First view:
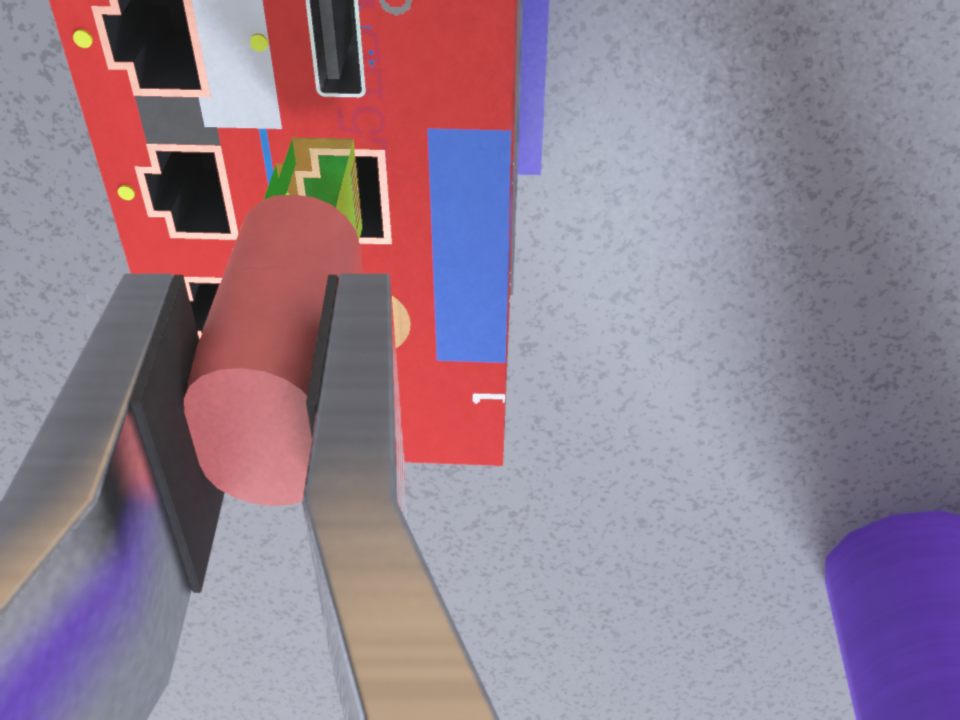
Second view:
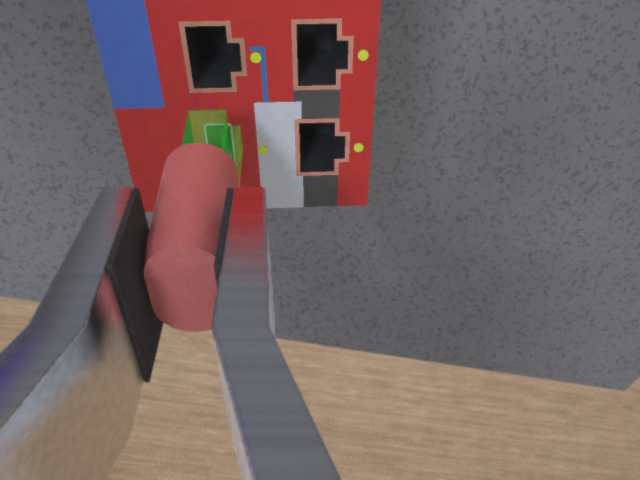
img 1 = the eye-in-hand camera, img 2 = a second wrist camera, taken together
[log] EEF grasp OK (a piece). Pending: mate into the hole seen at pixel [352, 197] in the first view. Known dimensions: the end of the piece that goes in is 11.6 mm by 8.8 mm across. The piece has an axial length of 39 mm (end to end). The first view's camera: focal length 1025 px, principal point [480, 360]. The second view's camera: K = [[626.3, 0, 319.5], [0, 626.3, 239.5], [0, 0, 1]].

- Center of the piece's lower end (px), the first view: [328, 182]
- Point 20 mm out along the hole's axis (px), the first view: [327, 300]
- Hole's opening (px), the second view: [209, 58]
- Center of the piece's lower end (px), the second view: [211, 137]
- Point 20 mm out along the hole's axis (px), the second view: [199, 115]
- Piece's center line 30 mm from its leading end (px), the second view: [195, 249]
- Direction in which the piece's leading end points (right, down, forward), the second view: [-0.05, -0.67, 0.74]
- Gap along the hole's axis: 11 mm
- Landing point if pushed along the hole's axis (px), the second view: [216, 104]
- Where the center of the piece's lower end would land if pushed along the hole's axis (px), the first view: [343, 128]

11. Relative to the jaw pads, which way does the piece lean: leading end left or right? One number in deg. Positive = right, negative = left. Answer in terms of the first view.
3

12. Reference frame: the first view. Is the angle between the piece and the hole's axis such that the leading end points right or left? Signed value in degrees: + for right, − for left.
0

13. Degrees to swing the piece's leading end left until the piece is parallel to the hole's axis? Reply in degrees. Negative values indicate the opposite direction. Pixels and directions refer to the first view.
0

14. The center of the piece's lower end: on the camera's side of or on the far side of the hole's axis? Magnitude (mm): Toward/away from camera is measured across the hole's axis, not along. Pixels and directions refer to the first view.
Camera's side, 9 mm

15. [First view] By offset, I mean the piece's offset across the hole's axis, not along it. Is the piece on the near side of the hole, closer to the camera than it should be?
Yes

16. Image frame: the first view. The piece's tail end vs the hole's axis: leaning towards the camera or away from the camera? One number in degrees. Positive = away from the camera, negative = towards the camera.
0

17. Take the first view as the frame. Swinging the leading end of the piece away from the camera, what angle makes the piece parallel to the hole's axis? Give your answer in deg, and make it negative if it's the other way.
0
